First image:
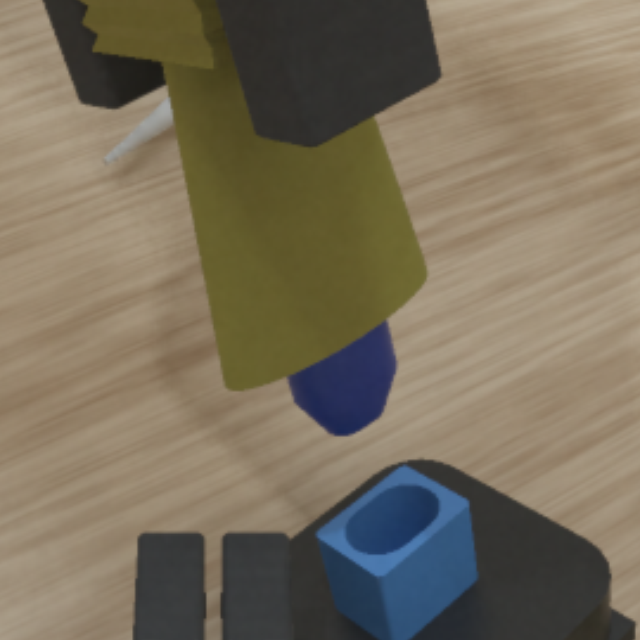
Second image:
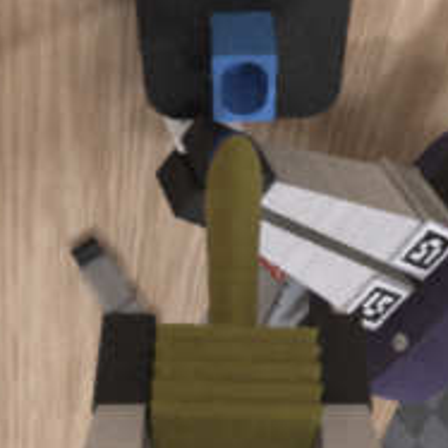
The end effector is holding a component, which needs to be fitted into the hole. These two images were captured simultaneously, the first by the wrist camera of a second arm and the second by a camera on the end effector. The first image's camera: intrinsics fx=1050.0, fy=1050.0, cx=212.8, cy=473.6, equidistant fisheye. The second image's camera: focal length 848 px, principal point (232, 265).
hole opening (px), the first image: (392, 518)
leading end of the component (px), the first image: (354, 416)
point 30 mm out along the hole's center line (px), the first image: (356, 346)
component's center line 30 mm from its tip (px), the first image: (302, 217)
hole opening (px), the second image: (244, 89)
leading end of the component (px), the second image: (233, 145)
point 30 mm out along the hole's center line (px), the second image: (250, 185)
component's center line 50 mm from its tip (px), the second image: (233, 343)
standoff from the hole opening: 18 mm
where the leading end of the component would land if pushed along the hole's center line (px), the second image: (230, 91)
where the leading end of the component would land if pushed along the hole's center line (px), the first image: (375, 511)
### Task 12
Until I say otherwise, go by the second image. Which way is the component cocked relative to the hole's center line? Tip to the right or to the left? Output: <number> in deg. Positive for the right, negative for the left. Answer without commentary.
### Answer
2
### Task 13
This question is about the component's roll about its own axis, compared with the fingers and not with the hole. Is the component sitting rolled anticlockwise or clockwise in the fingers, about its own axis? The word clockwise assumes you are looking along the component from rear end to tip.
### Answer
clockwise
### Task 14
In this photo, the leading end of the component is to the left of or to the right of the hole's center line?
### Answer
left
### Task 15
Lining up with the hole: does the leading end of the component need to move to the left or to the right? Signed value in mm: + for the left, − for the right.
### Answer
-3
